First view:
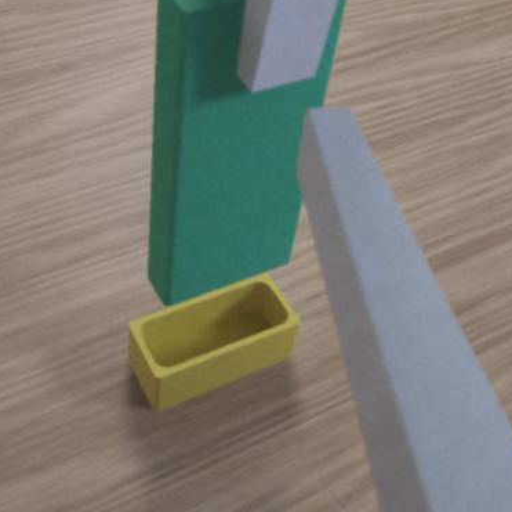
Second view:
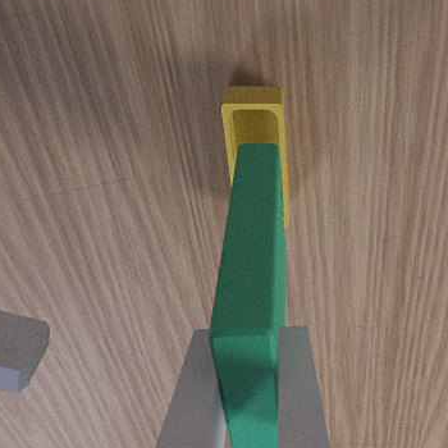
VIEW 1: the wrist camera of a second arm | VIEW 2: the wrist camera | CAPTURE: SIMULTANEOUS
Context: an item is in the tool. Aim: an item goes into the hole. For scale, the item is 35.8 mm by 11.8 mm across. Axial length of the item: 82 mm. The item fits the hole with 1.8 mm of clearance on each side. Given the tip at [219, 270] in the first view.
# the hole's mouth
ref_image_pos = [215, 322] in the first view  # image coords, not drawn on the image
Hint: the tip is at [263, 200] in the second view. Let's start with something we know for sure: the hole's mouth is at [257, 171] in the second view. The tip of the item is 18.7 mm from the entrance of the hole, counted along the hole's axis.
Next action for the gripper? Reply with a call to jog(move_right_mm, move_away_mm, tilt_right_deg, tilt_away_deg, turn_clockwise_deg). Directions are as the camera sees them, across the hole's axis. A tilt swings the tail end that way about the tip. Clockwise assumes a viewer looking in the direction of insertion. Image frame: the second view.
jog(-2.4, -0.3, 0, 0, 0)
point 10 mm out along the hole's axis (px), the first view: [218, 299]
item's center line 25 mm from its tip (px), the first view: [228, 200]
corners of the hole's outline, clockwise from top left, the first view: [135, 325], [264, 278], [293, 319], [160, 371]
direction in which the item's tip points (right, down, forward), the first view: [-0.05, 0.73, 0.68]
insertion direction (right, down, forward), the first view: [-0.05, 0.73, 0.68]
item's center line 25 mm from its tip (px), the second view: [260, 244]
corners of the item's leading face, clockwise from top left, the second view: [240, 145], [275, 145], [282, 247], [252, 248]
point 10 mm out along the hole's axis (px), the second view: [256, 185]
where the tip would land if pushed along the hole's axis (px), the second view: [265, 173]
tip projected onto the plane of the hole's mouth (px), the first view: [213, 315]

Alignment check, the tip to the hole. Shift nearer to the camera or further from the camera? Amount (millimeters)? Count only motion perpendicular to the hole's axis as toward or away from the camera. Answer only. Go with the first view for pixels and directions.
2.3 mm nearer

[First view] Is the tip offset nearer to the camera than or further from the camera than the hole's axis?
further

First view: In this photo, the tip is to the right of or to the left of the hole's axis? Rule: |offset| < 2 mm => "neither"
neither

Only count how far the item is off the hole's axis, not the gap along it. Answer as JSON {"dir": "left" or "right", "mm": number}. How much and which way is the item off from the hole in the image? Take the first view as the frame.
{"dir": "left", "mm": 0.7}
